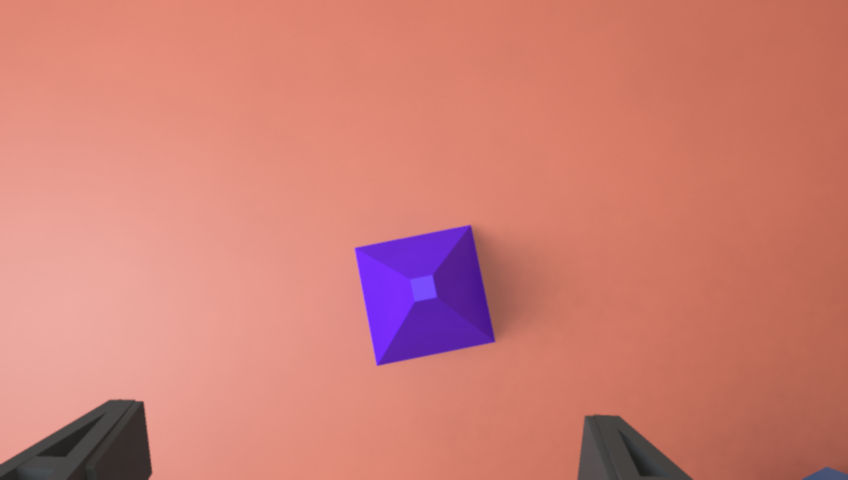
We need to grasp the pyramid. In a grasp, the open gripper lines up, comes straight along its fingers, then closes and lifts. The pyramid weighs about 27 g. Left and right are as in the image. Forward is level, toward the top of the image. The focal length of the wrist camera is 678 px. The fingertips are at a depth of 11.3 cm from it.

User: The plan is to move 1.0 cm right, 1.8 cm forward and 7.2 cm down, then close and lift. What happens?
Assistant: A finger catches its edge, and pushes it aside.

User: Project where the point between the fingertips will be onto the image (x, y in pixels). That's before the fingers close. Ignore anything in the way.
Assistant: (426, 330)

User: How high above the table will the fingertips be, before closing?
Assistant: 4.0 cm

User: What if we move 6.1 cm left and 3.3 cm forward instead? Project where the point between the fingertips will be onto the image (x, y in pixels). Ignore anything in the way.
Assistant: (11, 247)

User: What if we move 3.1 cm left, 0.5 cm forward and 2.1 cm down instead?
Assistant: (220, 398)
